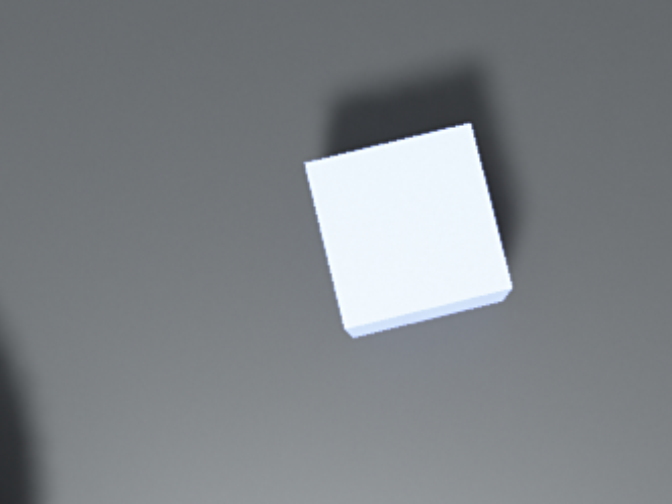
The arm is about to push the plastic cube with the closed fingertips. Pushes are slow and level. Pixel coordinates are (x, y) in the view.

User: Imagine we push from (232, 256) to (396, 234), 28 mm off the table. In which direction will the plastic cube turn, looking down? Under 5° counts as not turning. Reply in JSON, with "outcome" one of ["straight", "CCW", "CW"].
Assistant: {"outcome": "straight"}
